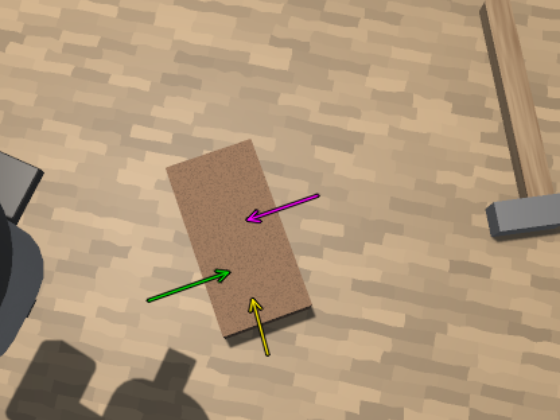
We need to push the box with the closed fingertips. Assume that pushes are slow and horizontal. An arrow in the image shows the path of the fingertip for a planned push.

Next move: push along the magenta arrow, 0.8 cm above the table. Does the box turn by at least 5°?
Yes.
